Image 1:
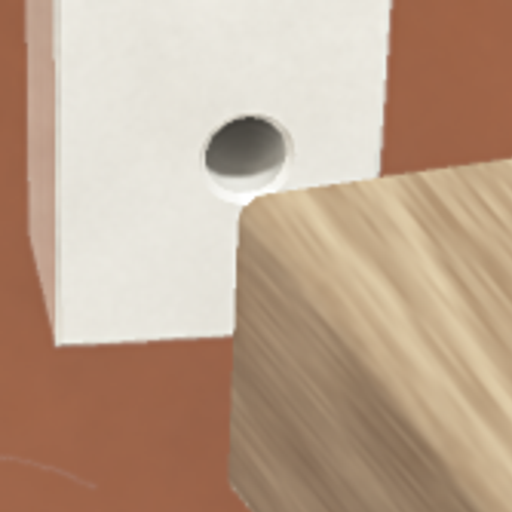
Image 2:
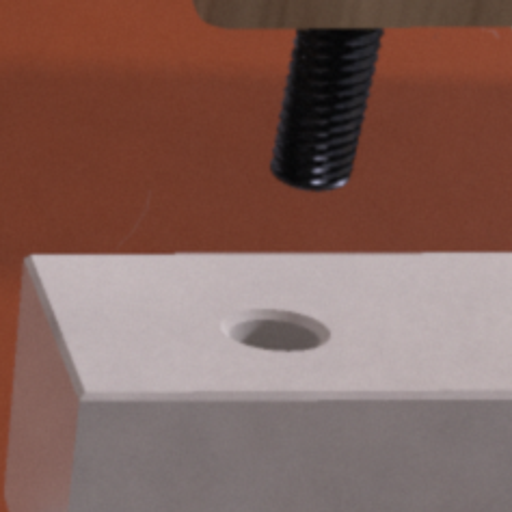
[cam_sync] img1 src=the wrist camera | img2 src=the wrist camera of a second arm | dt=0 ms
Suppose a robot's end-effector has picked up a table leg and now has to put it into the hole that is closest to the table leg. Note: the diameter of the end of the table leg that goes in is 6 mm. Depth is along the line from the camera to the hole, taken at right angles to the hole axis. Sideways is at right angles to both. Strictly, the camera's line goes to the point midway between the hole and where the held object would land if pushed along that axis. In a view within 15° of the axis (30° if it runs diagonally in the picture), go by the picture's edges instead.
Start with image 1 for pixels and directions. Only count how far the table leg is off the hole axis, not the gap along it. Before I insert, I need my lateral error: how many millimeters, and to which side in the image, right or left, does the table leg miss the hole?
2.6 mm, right
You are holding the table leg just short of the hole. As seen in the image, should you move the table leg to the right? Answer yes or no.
No
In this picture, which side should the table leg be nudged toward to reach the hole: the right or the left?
It should be nudged toward the left.
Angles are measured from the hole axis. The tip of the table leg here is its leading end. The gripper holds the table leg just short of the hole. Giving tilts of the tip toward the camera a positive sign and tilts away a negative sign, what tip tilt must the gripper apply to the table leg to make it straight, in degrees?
-4°
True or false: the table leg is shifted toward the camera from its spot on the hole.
False
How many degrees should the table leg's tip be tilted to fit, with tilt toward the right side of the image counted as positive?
10°
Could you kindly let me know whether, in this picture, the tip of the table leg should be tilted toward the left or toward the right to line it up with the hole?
The tip should be tilted toward the right.
